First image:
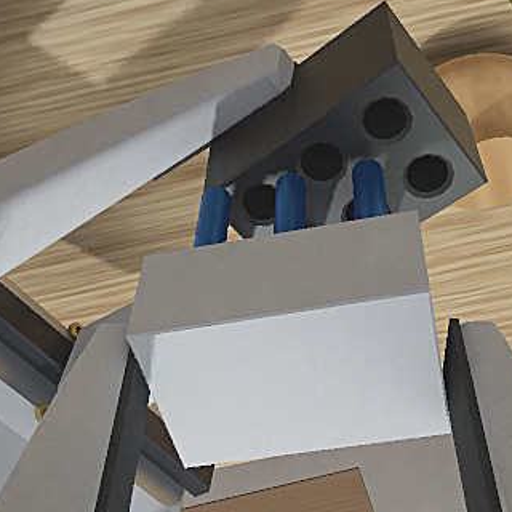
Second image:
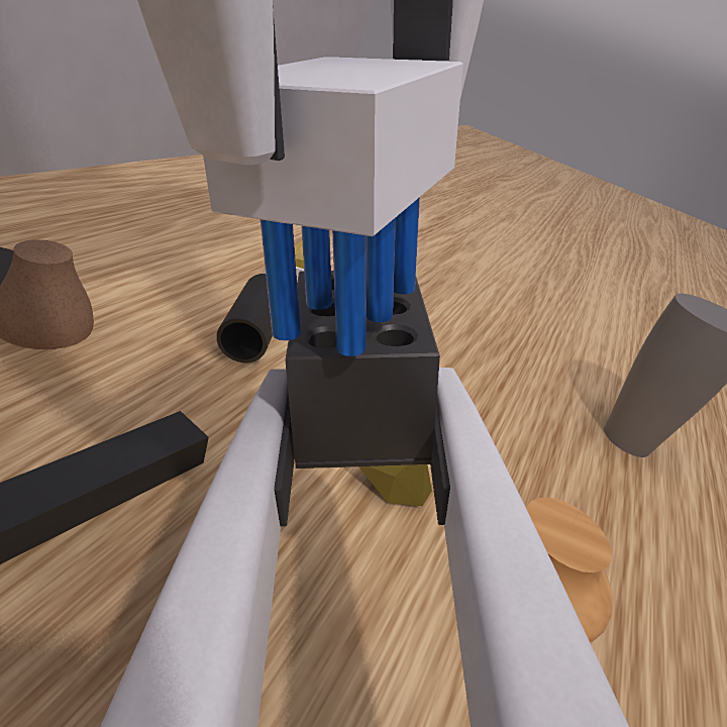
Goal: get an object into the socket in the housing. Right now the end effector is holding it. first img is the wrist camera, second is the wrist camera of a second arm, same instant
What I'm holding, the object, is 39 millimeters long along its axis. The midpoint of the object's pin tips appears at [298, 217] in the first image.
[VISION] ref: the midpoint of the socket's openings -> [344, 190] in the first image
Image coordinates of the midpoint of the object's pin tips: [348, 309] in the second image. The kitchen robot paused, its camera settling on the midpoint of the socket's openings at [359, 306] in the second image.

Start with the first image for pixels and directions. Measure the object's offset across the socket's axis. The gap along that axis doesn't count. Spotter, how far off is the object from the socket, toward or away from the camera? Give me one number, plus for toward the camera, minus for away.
-3 mm

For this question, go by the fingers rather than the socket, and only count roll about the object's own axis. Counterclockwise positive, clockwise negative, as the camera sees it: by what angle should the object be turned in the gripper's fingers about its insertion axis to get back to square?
-12°

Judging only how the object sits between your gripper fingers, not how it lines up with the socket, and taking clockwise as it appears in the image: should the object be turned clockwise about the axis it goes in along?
Yes

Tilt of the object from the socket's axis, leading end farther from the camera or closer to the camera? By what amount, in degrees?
Closer, 1 degree

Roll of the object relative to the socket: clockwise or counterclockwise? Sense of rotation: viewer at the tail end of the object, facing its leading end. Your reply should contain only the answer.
Clockwise
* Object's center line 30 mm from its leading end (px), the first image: [296, 342]
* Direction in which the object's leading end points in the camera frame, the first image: [0.02, -0.65, 0.76]
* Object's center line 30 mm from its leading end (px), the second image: [345, 133]
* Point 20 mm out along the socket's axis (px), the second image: [357, 204]
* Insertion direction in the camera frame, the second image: [0.01, 0.85, 0.53]
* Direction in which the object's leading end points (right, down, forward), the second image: [0.00, 0.84, 0.55]
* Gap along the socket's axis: 3 mm
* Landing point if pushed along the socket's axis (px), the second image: [349, 324]
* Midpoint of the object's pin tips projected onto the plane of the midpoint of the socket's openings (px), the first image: [298, 207]
